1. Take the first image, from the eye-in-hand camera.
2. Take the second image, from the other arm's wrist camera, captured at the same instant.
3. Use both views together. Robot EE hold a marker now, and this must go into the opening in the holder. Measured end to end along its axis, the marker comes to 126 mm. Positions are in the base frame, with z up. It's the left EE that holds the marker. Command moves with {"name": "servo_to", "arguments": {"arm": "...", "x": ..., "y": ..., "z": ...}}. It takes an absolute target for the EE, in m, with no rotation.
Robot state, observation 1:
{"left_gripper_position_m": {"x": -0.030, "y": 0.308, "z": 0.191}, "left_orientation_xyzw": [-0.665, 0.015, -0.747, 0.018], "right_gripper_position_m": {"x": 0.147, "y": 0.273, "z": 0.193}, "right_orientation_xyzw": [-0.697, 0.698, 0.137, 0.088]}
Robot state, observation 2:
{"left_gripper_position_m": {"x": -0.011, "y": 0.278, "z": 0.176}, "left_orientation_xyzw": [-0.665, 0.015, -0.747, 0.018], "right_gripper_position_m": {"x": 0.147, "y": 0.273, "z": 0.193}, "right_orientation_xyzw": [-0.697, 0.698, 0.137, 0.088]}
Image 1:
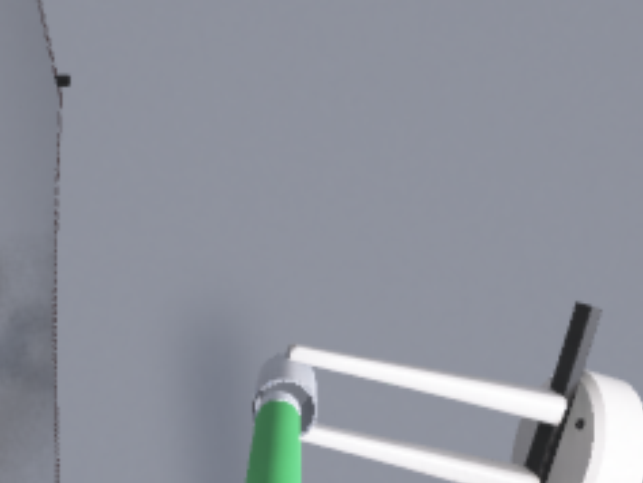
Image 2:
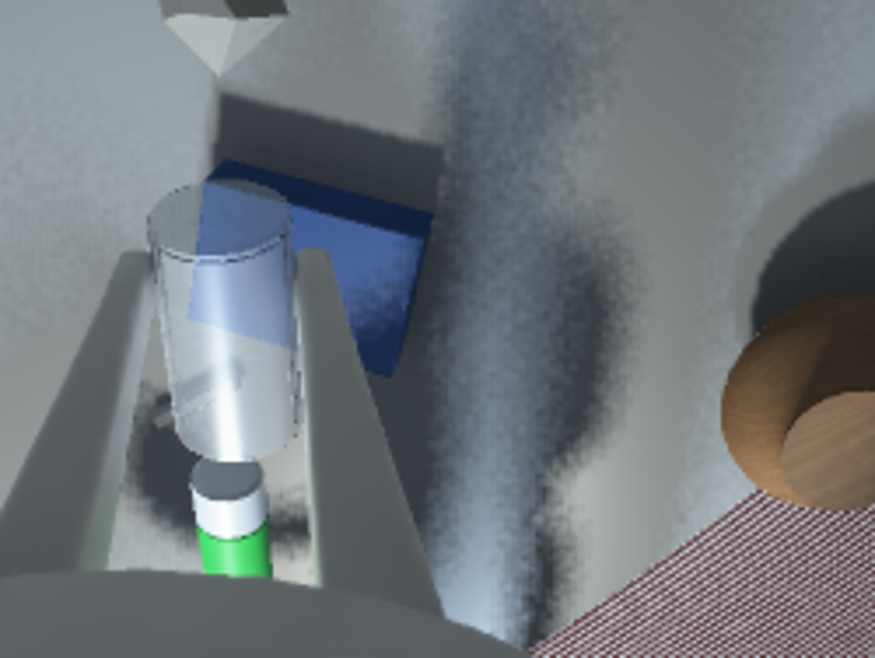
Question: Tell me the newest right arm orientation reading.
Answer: [-0.697, 0.698, 0.137, 0.088]

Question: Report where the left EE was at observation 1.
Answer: {"x": -0.030, "y": 0.308, "z": 0.191}

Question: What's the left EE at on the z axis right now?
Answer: 0.176 m
